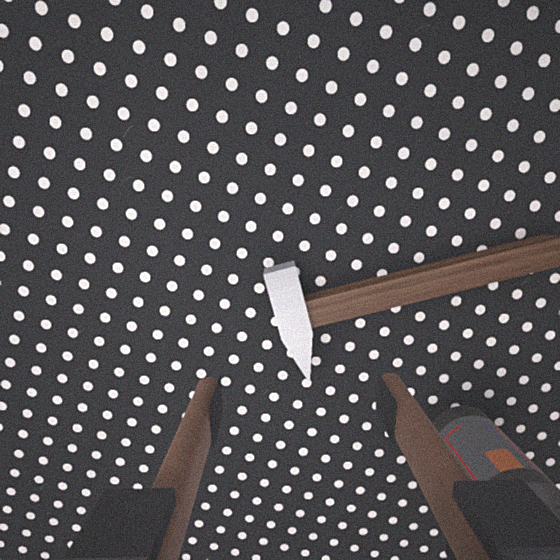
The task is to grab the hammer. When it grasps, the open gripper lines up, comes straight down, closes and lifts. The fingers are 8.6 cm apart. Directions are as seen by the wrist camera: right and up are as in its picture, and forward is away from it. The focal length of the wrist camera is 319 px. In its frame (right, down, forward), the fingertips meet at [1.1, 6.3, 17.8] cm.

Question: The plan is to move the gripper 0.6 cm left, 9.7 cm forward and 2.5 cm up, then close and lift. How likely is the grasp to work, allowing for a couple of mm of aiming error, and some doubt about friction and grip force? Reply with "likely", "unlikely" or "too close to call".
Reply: unlikely

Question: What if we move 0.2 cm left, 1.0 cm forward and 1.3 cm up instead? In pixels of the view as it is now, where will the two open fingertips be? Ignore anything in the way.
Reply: [221, 366] and [367, 363]

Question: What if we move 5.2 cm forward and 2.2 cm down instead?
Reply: [235, 399] and [354, 396]

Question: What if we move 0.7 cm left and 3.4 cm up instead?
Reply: [210, 333] and [364, 329]

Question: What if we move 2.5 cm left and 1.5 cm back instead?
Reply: [168, 405] and [336, 401]
